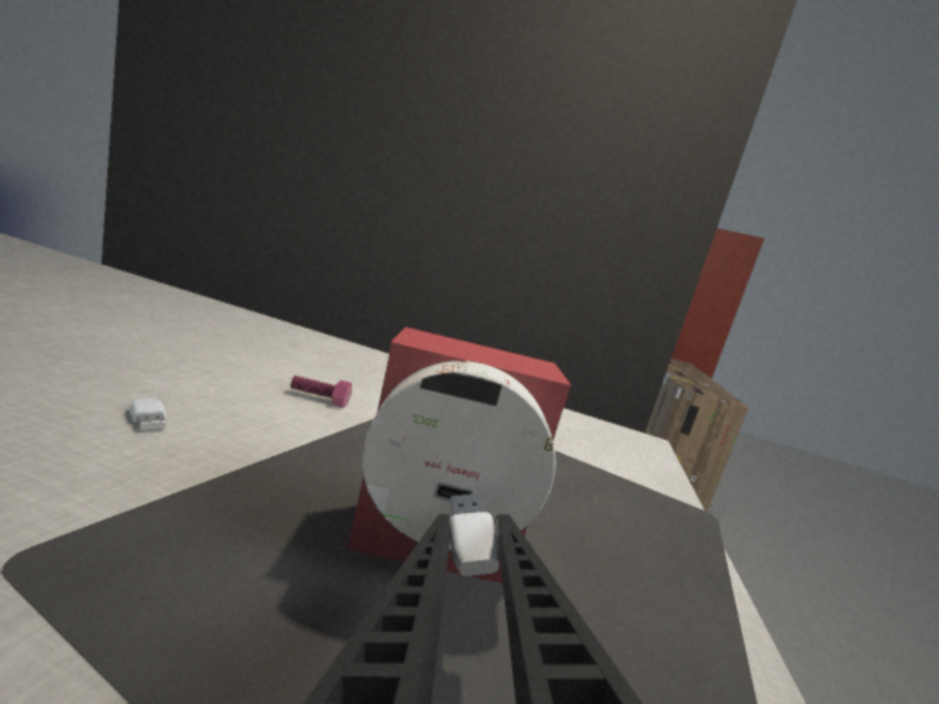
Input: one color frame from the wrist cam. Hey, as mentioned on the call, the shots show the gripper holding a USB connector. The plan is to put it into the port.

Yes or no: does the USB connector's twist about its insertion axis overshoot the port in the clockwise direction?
No
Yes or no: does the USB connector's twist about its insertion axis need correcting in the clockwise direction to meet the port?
Yes
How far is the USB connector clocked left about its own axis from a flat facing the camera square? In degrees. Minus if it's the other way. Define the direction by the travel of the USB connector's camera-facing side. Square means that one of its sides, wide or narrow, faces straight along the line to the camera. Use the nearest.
-10
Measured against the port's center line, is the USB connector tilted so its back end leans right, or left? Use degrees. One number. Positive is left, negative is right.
-9
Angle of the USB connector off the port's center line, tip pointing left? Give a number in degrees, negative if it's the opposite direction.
9
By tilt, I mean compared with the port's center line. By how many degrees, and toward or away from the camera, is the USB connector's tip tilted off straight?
8 degrees, toward the camera.
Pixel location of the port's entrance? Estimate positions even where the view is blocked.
[453, 493]
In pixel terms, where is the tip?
[465, 499]
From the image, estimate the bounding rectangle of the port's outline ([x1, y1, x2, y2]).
[436, 484, 470, 502]
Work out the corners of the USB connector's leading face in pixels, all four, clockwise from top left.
[450, 496], [481, 493], [480, 502], [450, 505]
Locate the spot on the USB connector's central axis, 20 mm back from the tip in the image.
[473, 537]
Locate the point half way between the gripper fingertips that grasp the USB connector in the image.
[473, 528]
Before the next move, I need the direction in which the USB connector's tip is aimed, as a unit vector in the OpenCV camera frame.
[-0.14, -0.36, 0.92]
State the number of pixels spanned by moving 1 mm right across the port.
2.6
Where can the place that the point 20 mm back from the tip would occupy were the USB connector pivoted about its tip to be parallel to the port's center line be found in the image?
[464, 530]
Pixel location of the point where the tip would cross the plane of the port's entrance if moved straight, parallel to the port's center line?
[465, 497]
